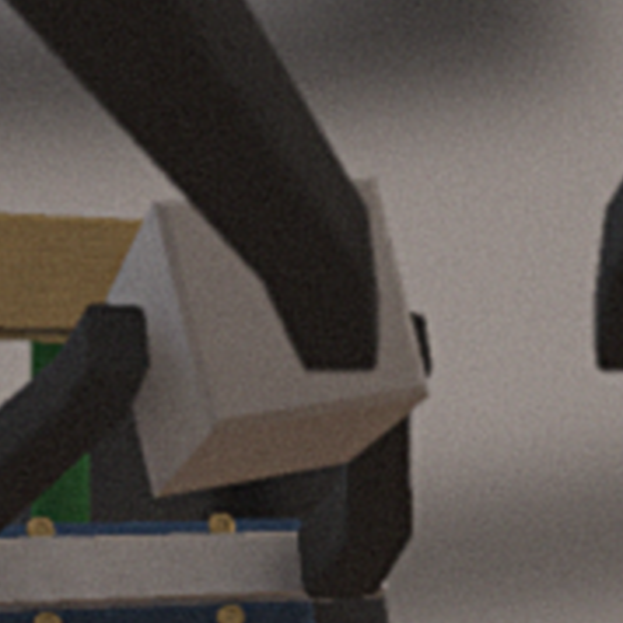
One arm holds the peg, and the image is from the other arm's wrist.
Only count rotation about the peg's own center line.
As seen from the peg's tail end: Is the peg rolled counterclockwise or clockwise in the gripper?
Clockwise
